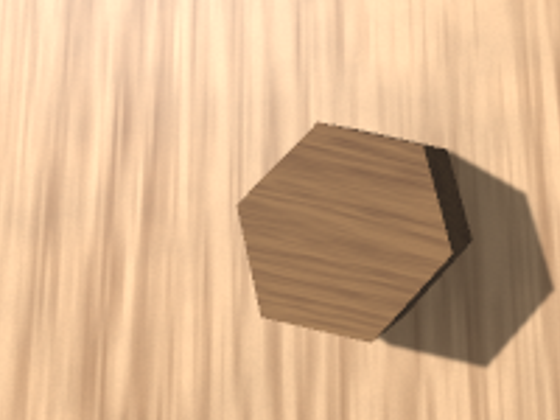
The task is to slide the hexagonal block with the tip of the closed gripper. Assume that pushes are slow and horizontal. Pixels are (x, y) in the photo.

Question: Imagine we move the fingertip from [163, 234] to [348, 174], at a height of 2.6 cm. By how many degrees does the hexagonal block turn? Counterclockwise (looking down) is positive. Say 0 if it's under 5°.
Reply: -31
